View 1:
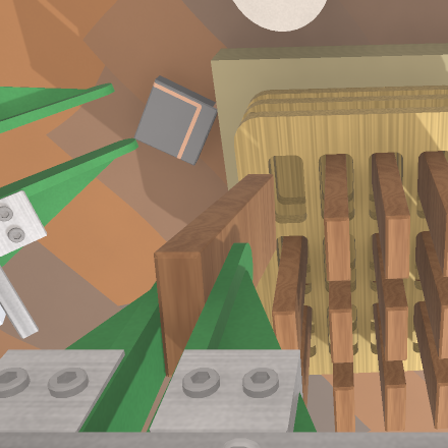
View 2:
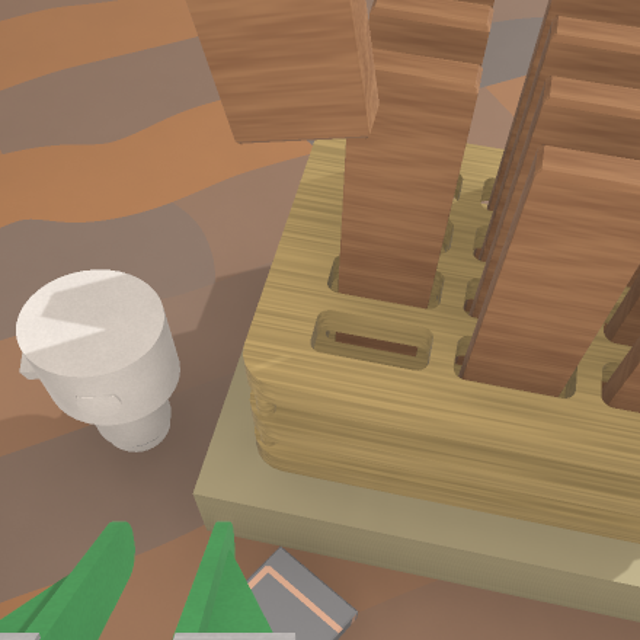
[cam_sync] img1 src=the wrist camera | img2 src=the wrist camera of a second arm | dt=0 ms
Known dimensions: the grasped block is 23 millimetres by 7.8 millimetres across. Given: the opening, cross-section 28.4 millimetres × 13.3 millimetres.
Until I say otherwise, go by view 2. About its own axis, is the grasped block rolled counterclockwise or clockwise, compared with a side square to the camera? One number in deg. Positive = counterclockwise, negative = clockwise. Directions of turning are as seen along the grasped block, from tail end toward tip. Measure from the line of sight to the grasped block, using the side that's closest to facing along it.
-23

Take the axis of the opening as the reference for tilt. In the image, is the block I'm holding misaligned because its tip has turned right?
Yes

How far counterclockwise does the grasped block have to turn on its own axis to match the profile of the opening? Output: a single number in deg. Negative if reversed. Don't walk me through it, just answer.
1
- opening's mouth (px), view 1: (287, 190)
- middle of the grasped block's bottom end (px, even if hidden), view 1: (262, 211)
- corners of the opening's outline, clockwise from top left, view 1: (267, 156), (302, 155), (307, 222), (274, 223)
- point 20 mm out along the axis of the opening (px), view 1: (284, 212)
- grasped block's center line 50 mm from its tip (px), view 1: (224, 261)
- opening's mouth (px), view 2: (372, 339)
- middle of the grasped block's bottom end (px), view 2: (306, 128)
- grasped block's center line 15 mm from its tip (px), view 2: (282, 24)
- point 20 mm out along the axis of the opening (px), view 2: (380, 274)
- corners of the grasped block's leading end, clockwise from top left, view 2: (250, 117), (376, 110), (368, 139), (239, 145)
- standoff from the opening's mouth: 50.2 mm
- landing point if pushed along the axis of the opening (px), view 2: (308, 337)
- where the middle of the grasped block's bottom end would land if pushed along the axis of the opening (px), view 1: (276, 153)
